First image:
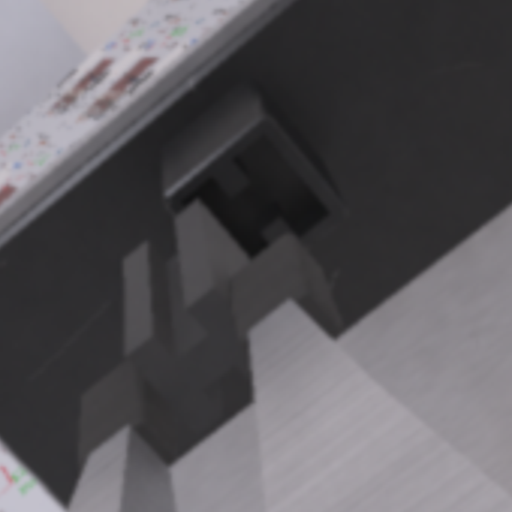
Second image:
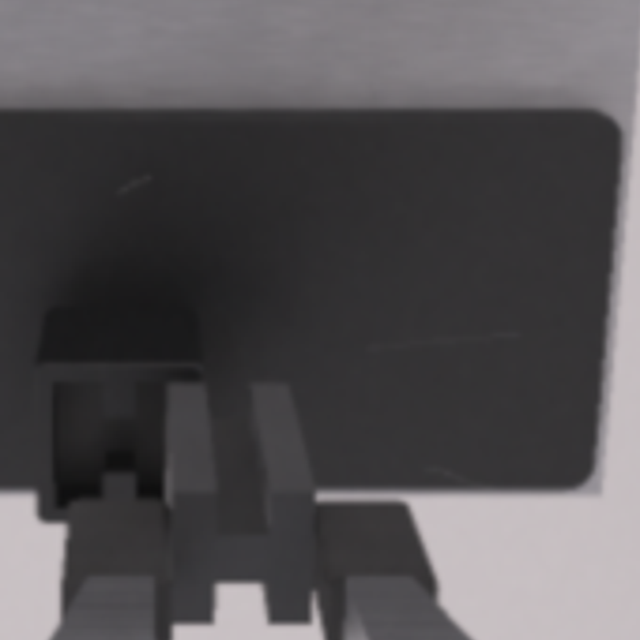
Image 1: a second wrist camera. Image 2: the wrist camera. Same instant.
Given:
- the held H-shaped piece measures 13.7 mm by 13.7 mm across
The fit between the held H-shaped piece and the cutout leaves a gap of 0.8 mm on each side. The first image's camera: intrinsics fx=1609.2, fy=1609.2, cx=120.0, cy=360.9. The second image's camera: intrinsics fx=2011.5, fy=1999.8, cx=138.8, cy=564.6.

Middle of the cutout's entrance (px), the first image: (255, 207)
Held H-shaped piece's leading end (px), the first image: (191, 264)
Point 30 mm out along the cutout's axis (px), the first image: (275, 274)
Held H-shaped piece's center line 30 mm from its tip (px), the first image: (201, 338)
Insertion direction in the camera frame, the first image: [0.00, -0.37, 0.93]
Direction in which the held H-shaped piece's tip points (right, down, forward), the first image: [0.00, -0.37, 0.93]
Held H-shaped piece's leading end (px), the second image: (226, 441)
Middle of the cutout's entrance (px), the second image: (119, 445)
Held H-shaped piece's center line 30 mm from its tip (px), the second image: (238, 531)
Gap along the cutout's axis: 0.2 mm
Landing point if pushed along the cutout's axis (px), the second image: (226, 440)
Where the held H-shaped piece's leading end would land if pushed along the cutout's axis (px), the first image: (191, 264)
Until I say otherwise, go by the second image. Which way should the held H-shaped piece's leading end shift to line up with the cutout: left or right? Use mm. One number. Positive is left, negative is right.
12.2
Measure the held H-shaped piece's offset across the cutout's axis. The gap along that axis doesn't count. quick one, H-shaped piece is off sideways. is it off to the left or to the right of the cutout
to the right
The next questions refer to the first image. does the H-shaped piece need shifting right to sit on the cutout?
yes
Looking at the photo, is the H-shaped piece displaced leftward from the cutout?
Yes
